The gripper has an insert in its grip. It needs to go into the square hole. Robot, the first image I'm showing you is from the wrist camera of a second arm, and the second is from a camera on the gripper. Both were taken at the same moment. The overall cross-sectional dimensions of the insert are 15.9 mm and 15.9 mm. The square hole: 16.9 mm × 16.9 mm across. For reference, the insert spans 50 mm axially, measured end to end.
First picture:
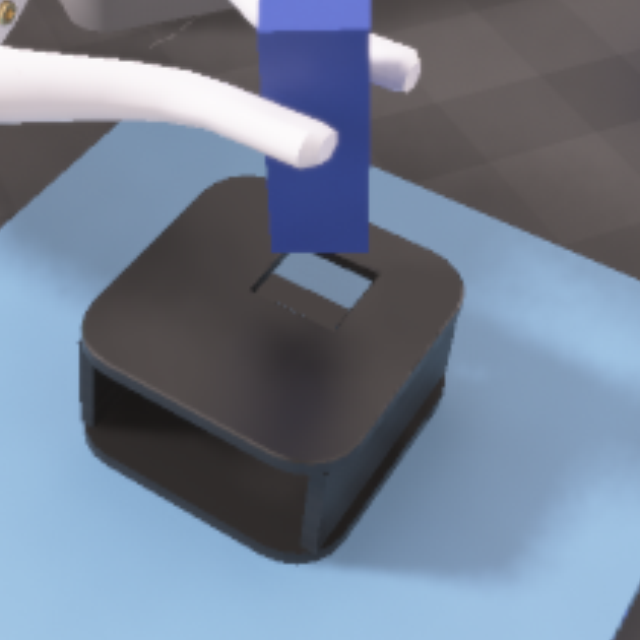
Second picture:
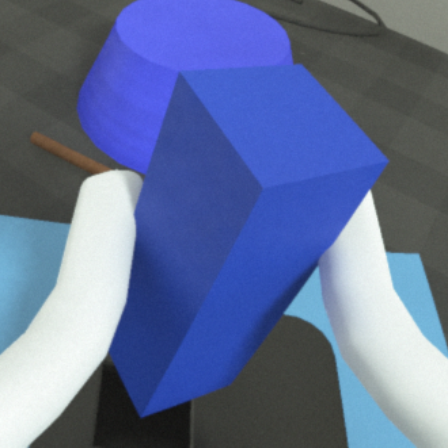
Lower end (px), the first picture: (320, 216)
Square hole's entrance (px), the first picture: (314, 279)
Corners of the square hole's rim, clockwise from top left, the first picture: (297, 234), (379, 271), (333, 328), (249, 287)
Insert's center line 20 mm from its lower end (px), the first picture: (317, 135)
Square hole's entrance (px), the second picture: (144, 406)
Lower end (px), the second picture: (164, 358)
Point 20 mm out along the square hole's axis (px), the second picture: (149, 352)
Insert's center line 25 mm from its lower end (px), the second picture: (210, 268)
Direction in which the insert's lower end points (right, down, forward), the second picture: [-0.31, 0.75, 0.58]
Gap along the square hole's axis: 17.6 mm
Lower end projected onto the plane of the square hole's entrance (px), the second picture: (157, 404)
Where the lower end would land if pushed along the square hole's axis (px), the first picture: (311, 289)

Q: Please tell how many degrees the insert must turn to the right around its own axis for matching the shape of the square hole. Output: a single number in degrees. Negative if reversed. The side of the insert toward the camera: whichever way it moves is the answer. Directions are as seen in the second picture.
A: -30

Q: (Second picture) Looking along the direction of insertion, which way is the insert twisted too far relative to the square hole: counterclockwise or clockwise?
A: counterclockwise

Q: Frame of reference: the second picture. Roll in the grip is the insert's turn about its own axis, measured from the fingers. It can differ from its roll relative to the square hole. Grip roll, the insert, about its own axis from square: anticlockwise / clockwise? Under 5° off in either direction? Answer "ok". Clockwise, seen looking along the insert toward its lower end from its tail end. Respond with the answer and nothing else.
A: Anticlockwise

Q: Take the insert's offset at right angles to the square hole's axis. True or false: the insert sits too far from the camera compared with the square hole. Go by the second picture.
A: True

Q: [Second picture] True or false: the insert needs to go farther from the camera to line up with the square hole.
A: False

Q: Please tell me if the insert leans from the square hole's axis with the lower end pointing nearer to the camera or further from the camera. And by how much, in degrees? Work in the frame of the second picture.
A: 1° further

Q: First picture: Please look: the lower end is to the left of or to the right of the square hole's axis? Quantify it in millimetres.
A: 0.4 mm left
